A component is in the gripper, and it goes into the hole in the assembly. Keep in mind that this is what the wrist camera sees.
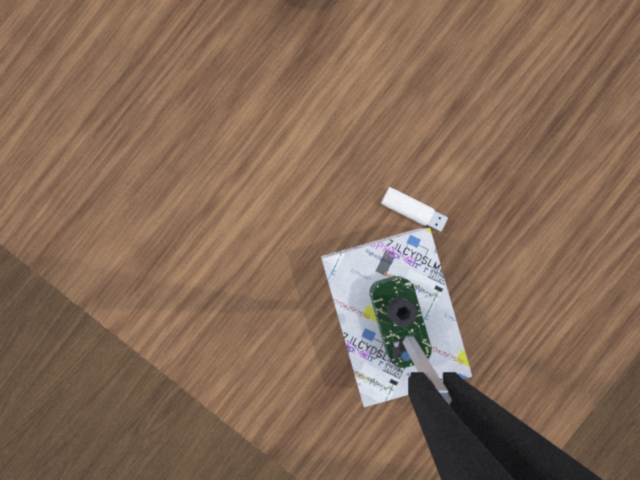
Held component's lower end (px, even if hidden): (409, 342)
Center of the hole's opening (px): (403, 313)
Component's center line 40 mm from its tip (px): (430, 377)
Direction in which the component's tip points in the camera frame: [0.05, -0.07, 1.00]
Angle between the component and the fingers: 5.1°
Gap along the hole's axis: 12.5 mm
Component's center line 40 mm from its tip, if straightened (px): (434, 371)
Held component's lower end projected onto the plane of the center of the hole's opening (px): (403, 335)
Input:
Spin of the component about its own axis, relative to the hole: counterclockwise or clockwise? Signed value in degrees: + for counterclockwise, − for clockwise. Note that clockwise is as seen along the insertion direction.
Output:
-15.9
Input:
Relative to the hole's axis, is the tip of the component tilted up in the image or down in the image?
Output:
Up
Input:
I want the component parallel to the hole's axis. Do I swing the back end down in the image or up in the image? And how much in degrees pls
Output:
Up, 4.1°
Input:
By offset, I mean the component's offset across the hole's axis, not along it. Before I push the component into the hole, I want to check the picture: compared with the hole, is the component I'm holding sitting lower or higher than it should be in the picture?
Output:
lower
